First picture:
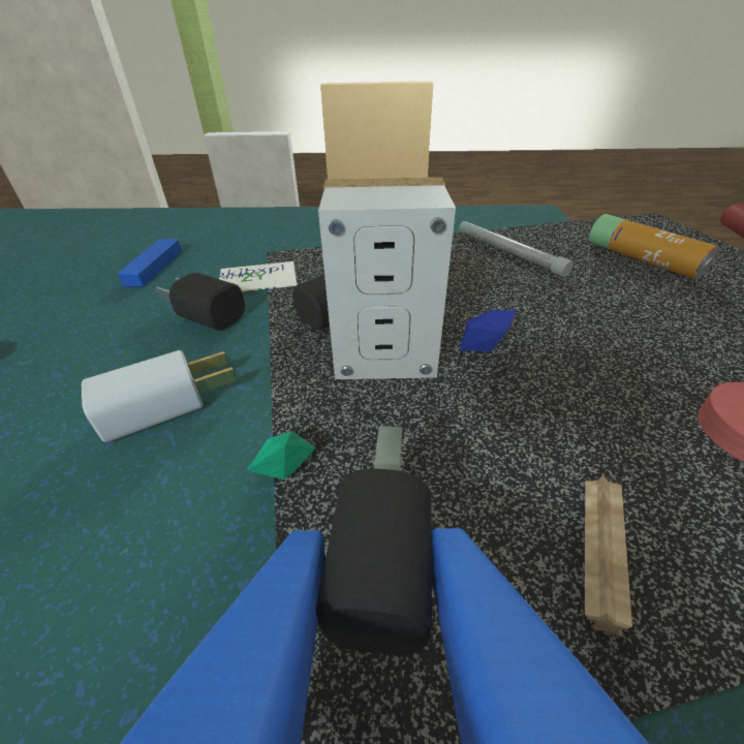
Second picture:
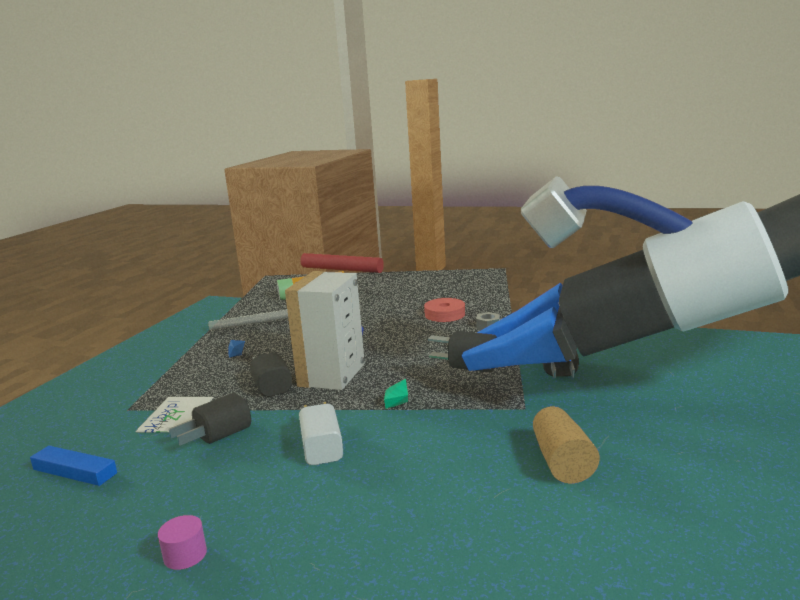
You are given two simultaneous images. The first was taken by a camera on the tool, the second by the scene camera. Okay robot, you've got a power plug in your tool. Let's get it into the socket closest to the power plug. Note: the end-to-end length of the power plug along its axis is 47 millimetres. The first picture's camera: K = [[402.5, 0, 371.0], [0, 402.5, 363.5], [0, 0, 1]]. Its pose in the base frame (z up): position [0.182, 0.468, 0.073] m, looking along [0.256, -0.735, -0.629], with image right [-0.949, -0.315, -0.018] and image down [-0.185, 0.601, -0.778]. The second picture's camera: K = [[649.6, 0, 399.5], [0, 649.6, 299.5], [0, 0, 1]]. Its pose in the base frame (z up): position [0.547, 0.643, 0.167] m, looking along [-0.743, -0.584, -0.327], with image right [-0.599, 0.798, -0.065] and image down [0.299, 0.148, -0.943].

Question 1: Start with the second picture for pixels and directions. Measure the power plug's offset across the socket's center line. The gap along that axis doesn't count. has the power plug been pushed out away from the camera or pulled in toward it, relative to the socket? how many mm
pulled in toward the camera, 2.4 mm
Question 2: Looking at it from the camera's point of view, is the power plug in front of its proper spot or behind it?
front
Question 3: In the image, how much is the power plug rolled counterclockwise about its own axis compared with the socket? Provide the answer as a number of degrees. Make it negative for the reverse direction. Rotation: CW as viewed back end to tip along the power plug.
0.0
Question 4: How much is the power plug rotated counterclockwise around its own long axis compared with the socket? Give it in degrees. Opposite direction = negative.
0.0
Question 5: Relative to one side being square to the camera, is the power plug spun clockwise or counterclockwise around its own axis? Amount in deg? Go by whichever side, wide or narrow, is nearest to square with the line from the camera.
Counterclockwise, 25.1°
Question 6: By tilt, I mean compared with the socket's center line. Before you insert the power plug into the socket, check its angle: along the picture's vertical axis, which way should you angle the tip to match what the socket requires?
Down
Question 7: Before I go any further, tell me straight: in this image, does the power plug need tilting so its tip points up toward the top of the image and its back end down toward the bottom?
No
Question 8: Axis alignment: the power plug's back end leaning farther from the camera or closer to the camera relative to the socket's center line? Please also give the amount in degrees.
Closer, 6.2°
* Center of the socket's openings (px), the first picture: [383, 334]
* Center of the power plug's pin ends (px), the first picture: [390, 442]
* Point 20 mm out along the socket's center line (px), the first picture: [385, 365]
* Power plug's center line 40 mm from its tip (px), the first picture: [376, 593]
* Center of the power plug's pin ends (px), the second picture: [429, 346]
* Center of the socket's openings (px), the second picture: [350, 347]
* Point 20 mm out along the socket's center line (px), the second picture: [375, 349]
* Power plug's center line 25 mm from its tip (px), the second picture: [463, 350]
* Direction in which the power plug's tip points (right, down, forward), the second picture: [-0.91, -0.08, 0.42]
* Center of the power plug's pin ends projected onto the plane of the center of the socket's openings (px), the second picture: [349, 340]
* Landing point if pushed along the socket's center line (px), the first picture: [383, 323]
